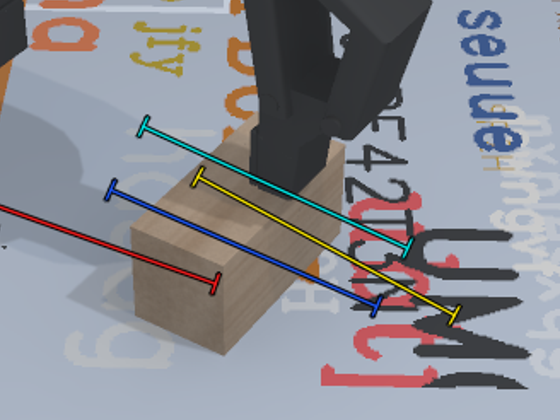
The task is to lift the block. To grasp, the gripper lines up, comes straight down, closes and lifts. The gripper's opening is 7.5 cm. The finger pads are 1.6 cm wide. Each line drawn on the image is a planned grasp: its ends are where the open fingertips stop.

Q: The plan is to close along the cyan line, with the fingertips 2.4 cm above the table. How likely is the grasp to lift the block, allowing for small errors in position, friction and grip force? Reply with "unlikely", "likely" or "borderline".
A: likely
